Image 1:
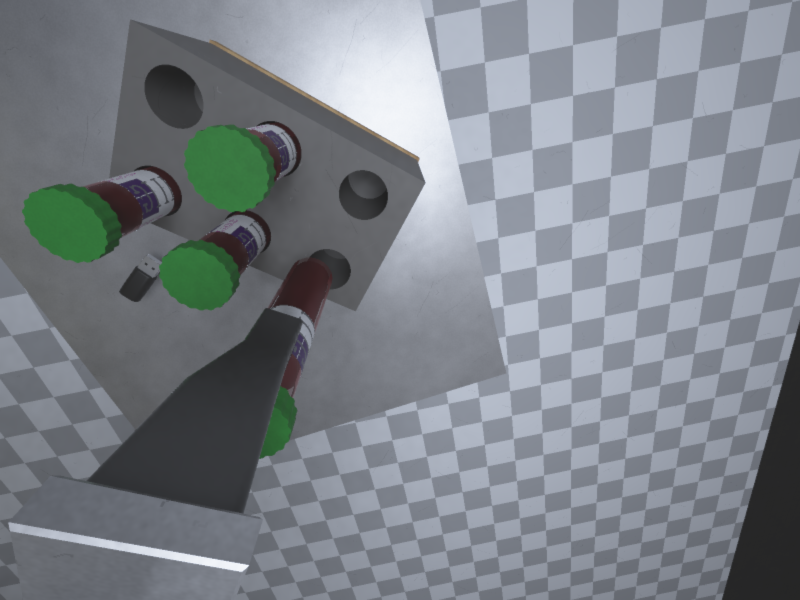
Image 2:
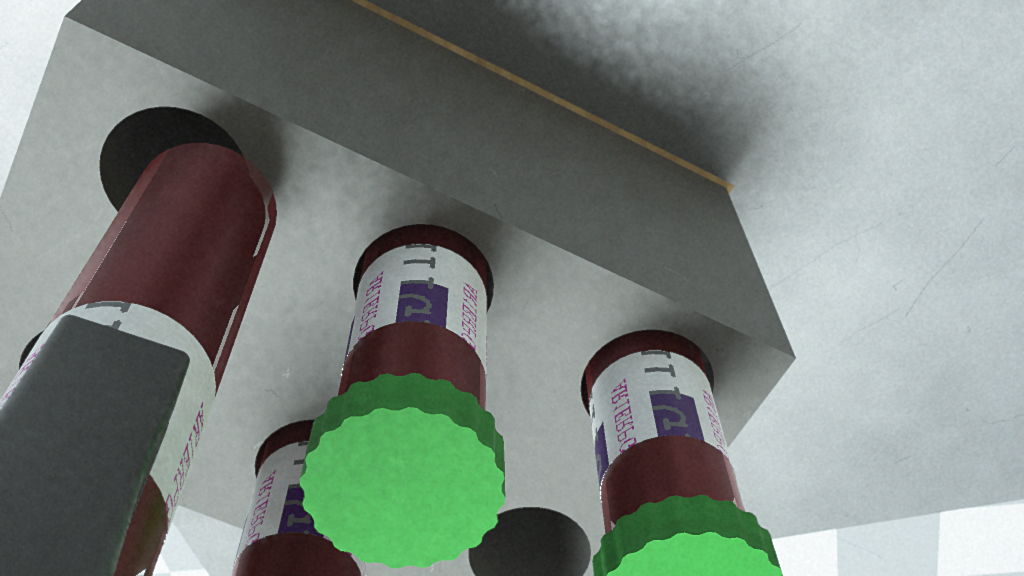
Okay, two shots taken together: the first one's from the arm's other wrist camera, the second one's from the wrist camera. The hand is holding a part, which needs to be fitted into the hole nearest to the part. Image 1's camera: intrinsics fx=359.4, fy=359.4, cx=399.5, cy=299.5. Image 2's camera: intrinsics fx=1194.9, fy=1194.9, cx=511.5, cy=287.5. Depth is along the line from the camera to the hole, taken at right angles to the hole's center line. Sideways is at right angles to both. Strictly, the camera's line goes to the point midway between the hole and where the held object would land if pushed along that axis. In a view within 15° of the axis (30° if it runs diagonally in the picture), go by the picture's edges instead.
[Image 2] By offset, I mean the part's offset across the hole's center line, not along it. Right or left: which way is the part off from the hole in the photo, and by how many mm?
Right, 7 mm
